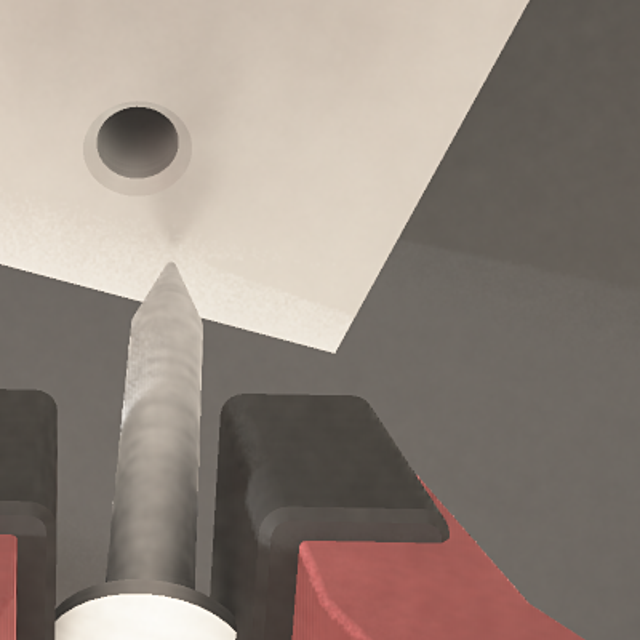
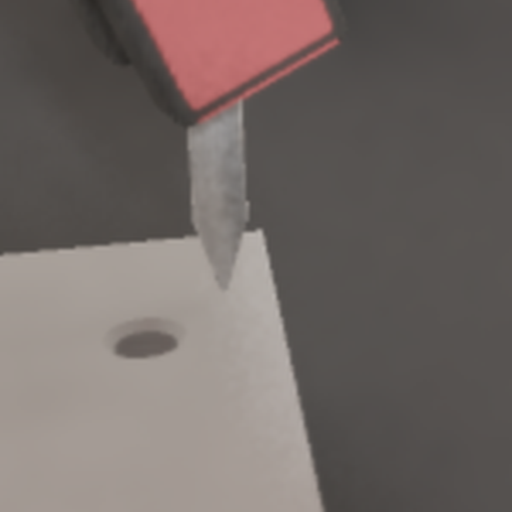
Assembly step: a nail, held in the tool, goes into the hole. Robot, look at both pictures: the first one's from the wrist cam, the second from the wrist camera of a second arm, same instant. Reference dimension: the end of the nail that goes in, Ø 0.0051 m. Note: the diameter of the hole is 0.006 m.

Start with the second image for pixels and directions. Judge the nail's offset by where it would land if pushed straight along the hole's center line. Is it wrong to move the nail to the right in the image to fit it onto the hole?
Yes

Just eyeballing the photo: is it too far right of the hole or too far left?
It's too far right.

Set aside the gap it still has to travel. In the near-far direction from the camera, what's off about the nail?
It's too far from the camera.

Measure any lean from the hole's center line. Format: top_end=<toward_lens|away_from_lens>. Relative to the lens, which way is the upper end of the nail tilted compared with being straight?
top_end=toward_lens
